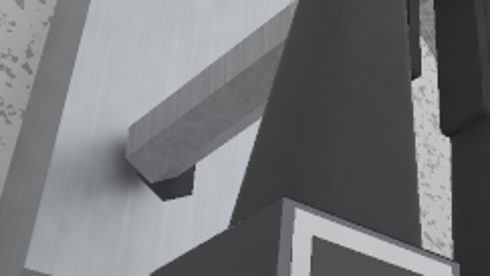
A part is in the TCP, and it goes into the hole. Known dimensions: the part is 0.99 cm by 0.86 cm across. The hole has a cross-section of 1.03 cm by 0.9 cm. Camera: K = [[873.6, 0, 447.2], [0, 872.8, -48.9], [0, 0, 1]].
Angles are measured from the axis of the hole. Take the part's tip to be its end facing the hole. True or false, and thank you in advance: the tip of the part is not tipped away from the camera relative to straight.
True

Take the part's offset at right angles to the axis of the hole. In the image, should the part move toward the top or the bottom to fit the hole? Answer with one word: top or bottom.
bottom

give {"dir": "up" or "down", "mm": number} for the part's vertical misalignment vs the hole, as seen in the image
{"dir": "up", "mm": 3}

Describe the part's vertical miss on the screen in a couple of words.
Too far up

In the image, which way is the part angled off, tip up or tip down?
Tip up

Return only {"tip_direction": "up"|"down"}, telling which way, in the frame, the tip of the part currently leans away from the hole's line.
{"tip_direction": "up"}

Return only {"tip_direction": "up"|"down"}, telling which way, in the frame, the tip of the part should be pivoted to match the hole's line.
{"tip_direction": "down"}

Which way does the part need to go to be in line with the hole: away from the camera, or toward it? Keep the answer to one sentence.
It needs to go away from the camera.

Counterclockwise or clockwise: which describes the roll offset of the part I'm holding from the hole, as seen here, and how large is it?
Counterclockwise, 3.4°.

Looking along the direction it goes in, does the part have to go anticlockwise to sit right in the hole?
No

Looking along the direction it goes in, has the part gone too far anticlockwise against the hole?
Yes
